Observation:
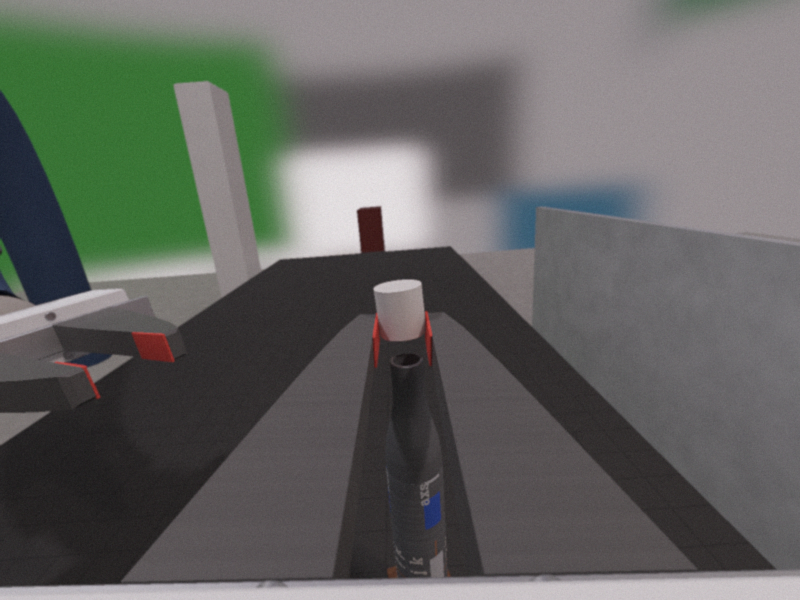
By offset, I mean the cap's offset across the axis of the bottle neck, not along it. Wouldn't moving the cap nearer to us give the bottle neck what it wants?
Yes

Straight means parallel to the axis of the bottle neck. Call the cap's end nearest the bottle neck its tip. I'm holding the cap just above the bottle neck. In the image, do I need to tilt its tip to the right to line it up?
No

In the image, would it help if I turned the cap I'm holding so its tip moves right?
No

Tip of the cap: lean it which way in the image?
Left
